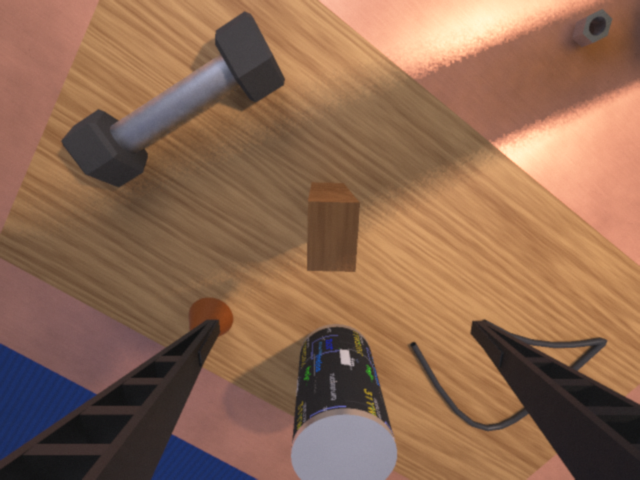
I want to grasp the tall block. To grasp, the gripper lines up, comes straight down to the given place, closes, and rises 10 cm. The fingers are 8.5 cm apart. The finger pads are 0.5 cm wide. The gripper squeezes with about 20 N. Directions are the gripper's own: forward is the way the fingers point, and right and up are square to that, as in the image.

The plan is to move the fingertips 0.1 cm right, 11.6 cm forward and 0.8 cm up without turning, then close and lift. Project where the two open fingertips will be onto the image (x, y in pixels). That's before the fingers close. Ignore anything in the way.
[271, 223] and [393, 224]

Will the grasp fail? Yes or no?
No
